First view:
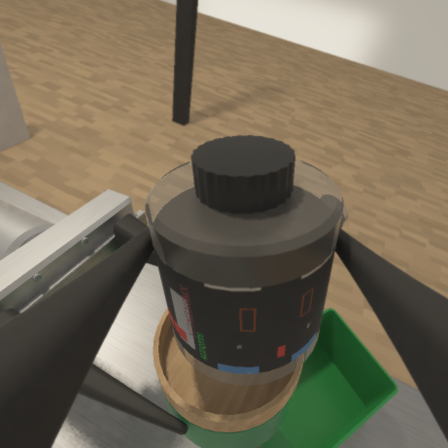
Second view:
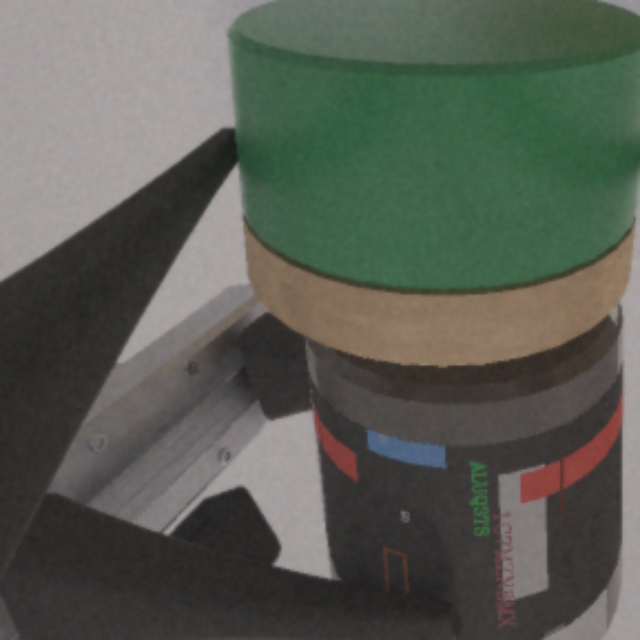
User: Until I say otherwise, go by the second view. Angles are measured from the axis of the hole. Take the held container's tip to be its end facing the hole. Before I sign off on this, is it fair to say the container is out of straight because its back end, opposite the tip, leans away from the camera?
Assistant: No
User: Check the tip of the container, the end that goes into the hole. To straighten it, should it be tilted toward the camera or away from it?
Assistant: Toward the camera
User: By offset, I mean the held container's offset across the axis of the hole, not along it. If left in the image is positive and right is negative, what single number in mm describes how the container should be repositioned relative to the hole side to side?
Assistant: +4.7 mm
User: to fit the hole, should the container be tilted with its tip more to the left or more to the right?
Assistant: right
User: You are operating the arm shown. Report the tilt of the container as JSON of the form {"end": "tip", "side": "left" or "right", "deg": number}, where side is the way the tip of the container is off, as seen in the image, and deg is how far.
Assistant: {"end": "tip", "side": "left", "deg": 3.7}
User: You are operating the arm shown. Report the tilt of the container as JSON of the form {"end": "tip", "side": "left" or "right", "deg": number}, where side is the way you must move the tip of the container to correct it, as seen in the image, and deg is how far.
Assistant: {"end": "tip", "side": "right", "deg": 3.7}
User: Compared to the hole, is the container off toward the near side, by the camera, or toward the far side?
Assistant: Toward the far side, 6.0 mm.
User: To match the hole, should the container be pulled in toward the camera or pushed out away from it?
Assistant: Pulled in
